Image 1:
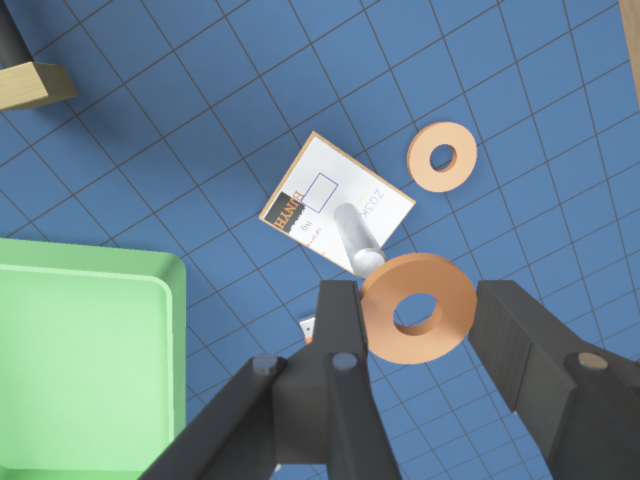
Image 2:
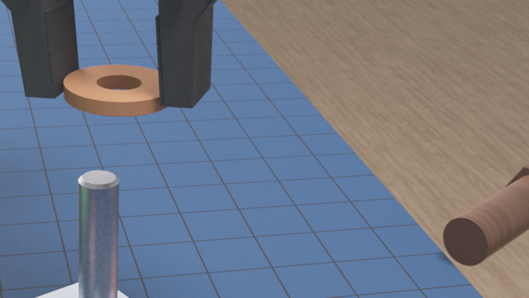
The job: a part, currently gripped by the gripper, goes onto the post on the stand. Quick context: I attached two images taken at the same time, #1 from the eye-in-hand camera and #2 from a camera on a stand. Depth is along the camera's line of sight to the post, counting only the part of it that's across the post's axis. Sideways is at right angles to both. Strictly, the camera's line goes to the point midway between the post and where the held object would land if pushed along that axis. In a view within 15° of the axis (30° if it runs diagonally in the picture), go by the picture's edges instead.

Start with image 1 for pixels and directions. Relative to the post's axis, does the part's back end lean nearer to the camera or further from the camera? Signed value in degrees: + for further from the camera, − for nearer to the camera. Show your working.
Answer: If it were straight, the part would be seen about 36° from end-on
It's seen about 36° from end-on
Its back end leans 36 - 36 = 0°
Final answer: 0
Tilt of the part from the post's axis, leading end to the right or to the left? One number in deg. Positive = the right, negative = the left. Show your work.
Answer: Leading end at (412, 305)
10 mm back along its center line: (423, 325)
If it were straight, that would be at (423, 325)
The difference has a component of 0.0 px to the left
At about 3.66 px/mm, that's 0.0 / 3.66 = 0.0 mm
Its back end leans asin(0.0 / 10) = 0° that way
Final answer: 0
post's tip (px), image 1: (370, 265)
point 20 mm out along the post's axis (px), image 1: (383, 292)
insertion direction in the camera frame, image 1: [-0.08, -0.38, 0.92]
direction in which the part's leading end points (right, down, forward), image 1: [-0.08, -0.38, 0.92]
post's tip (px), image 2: (98, 177)
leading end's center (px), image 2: (119, 97)
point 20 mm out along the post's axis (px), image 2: (99, 121)
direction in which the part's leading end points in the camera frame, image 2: [-0.07, 0.92, 0.39]
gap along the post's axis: 29.3 mm
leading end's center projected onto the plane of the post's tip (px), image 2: (118, 179)
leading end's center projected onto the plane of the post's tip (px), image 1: (387, 264)
